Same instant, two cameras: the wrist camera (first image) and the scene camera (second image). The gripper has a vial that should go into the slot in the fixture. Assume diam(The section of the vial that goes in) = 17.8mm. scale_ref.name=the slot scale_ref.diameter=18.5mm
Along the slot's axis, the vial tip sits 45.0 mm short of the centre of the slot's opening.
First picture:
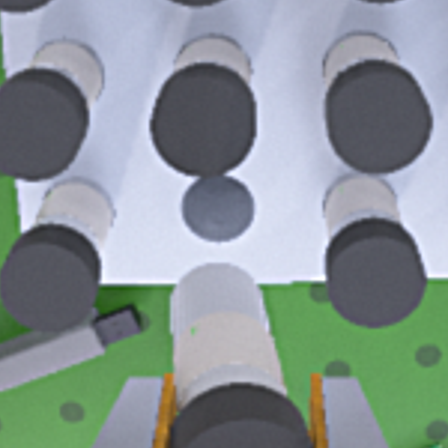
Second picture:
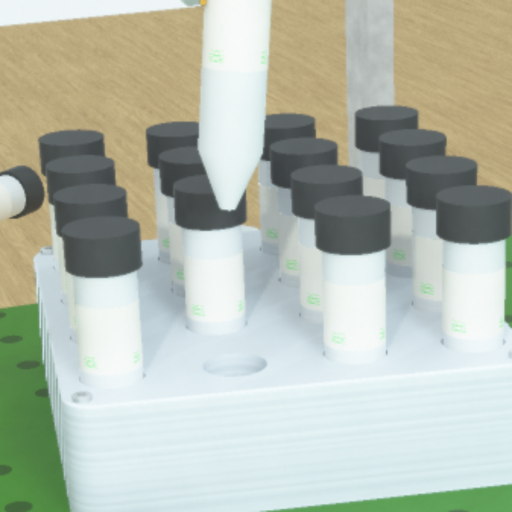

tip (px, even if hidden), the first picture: (211,273)
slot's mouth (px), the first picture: (218,208)
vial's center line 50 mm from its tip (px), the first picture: (229,388)
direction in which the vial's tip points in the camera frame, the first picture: [-0.11, -0.30, 0.95]
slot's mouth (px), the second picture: (234,364)
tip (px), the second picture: (227,208)
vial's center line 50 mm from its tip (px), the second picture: (236,25)
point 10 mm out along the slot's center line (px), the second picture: (233,331)
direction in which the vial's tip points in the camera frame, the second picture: [-0.06, 0.94, 0.33]
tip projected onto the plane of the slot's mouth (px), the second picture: (234,359)
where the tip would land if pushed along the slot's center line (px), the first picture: (219,193)
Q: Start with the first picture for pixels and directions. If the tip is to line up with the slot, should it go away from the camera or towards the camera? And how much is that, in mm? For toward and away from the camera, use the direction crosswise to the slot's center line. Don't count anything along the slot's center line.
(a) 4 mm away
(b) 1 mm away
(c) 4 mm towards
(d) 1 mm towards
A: a
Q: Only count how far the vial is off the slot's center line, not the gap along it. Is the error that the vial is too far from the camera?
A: No
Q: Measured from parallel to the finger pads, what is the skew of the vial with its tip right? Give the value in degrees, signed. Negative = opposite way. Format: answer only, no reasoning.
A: -6
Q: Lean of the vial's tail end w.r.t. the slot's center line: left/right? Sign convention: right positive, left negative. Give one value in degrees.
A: +5
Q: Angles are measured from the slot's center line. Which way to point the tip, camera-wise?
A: Toward the camera.
